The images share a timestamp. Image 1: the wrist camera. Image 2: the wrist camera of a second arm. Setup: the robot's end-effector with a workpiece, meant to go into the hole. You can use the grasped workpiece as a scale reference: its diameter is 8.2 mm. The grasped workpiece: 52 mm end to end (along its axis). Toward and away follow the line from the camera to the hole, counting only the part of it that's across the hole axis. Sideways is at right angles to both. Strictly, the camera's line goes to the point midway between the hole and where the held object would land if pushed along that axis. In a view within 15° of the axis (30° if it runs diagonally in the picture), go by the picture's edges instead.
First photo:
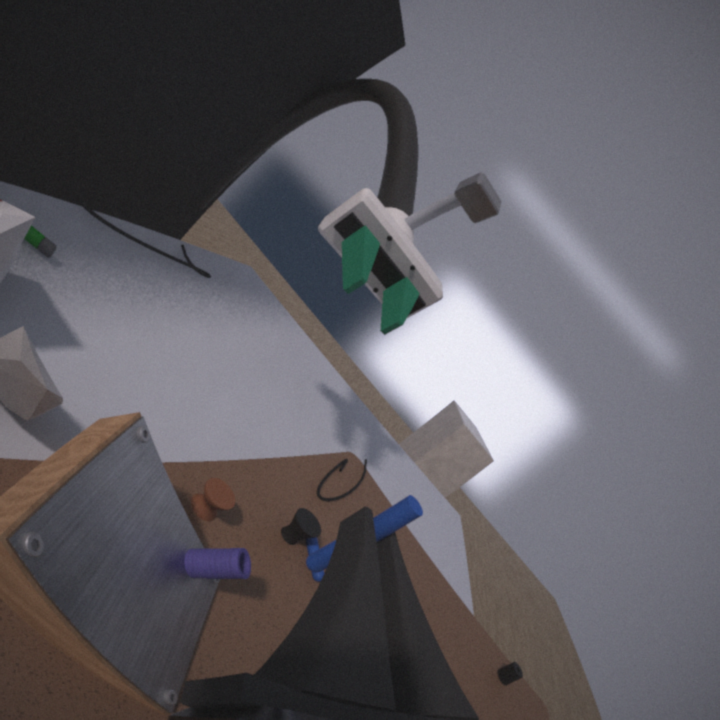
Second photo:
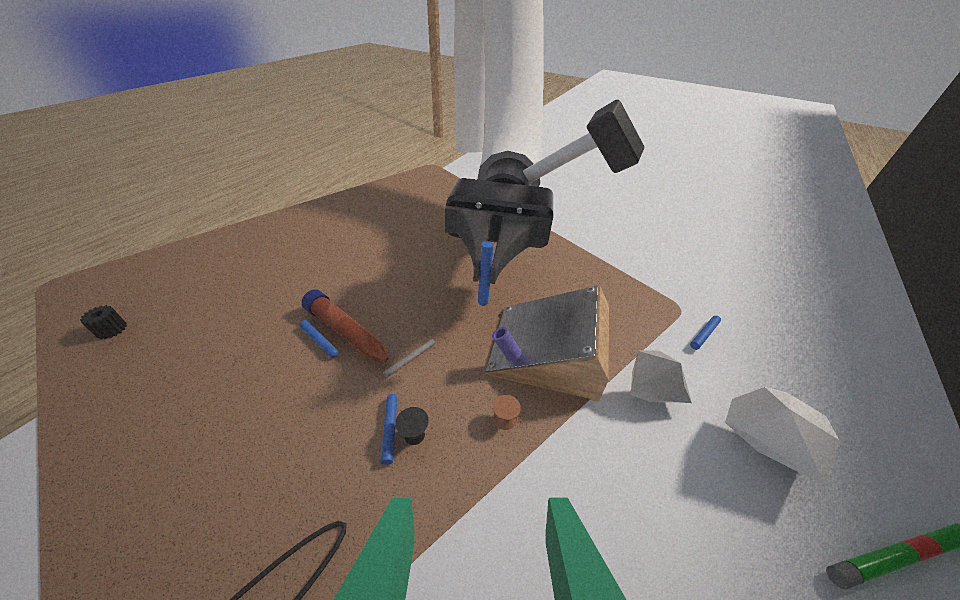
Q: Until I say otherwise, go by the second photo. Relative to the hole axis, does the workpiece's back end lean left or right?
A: right
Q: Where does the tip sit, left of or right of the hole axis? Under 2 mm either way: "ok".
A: ok
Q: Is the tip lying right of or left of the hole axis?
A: right
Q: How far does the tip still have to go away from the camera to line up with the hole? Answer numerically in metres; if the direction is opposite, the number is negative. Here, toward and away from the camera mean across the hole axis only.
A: -0.0027
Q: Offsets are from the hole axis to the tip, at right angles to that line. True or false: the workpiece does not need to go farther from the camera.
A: True
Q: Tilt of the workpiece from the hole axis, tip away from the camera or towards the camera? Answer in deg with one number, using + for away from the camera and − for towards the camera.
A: 15
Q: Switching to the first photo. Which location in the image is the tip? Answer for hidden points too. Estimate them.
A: [309, 565]
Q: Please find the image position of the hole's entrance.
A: [244, 563]
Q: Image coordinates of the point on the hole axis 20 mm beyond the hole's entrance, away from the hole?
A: [289, 561]
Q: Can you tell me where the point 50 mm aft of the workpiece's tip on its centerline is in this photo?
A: [411, 508]
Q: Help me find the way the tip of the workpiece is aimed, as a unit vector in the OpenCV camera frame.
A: [-0.74, 0.62, 0.26]
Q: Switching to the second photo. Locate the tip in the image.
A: [482, 304]
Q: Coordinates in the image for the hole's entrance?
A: [499, 333]
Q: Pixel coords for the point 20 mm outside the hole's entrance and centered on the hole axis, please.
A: [487, 315]
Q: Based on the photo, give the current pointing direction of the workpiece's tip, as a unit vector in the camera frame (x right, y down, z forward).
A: [-0.06, 0.78, 0.63]
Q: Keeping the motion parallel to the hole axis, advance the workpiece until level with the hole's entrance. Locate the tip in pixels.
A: [499, 330]
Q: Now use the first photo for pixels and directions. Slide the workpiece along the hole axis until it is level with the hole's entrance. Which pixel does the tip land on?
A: [243, 569]
